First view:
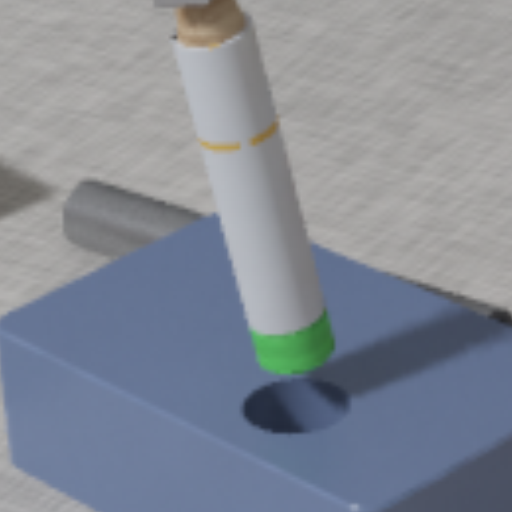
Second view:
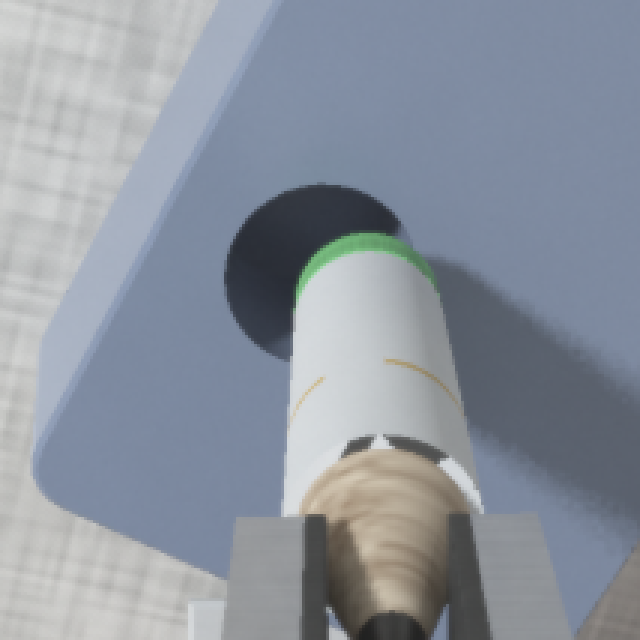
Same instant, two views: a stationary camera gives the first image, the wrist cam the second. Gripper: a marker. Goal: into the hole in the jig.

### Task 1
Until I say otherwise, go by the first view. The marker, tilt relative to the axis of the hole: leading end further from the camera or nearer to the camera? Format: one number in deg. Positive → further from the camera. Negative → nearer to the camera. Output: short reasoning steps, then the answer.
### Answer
If it were straight, the marker would be seen about 60° from end-on
It's seen about 58° from end-on
Its tail end leans 60 - 58 = 2° nearer to the camera, so its leading end points further from the camera
=> 2
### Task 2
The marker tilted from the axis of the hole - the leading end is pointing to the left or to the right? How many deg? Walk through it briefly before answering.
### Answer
Leading end at [298, 356]
50 mm back along its center line: [230, 99]
If it were straight, that would be at [279, 85]
The difference has a component of 49.7 px to the left
At about 6.26 px/mm, that's 49.7 / 6.26 = 7.9 mm
Its tail end leans asin(7.9 / 50) = 9° that way, so its leading end points to the right
=> 9° right
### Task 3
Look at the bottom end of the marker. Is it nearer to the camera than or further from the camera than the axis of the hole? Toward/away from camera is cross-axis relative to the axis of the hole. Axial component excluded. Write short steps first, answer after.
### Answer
The first view: leading end at [298, 356], hole at [296, 406]
The second view: leading end at [367, 301], hole at [321, 277]
Let g be the gap along the axis, d the offset away from the first view's camera, and s the offset to the right in the first view
s ≈ 0.8 mm
In the first view it looks 8.3 mm out along the axis: 0.86 g + 0.51 d = 8.3
In the second view it looks 3.6 mm across the axis (right is positive): 0.99 d + 0.1 s = 3.6
Solving: g = 7.5 mm, d = 3.6 mm
=> Further
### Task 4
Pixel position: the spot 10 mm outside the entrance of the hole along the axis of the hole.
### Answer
[292, 354]
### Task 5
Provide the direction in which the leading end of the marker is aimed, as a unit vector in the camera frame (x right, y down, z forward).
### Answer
[0.27, 0.83, 0.48]
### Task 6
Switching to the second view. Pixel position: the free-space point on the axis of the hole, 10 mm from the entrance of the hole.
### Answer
[331, 316]
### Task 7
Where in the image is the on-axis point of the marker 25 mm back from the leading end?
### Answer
[372, 374]
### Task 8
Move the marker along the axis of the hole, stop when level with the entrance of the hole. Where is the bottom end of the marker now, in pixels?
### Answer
[358, 272]
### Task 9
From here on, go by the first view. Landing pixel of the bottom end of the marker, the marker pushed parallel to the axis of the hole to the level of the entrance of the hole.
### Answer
[300, 395]
